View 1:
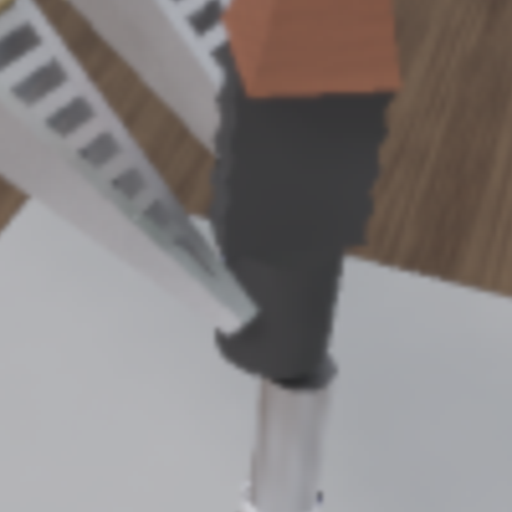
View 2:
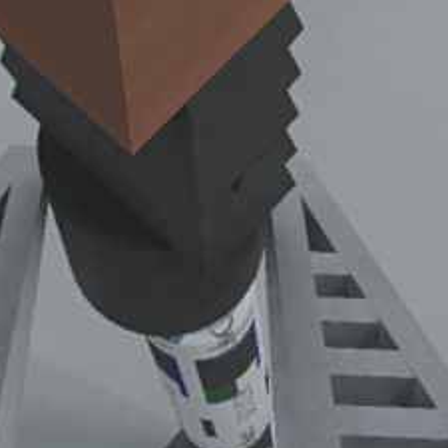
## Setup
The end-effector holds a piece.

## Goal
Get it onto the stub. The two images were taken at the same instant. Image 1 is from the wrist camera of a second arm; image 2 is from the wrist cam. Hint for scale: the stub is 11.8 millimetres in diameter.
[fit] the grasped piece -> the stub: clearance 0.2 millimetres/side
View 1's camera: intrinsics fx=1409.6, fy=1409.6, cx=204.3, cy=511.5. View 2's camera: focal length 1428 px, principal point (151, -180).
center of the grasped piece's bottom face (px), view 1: (271, 340)
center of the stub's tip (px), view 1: (299, 366)
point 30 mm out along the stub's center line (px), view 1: (320, 200)
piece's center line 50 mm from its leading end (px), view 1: (310, 47)
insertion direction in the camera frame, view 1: [-0.05, 0.69, 0.72]
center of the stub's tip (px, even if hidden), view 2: (167, 190)
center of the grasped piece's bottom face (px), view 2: (165, 237)
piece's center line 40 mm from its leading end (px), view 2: (132, 24)
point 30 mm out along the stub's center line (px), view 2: (130, 53)
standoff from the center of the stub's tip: 2.5 mm
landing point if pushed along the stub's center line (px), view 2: (167, 246)
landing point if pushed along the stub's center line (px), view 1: (270, 353)
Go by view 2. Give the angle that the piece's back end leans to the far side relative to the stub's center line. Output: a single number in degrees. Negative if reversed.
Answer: +2
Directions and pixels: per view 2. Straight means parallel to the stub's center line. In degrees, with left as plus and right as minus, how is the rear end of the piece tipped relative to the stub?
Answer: -3°
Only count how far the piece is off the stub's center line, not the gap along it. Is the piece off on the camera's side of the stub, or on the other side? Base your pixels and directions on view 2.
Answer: the camera's side
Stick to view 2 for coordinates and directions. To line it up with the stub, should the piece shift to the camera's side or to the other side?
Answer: the other side
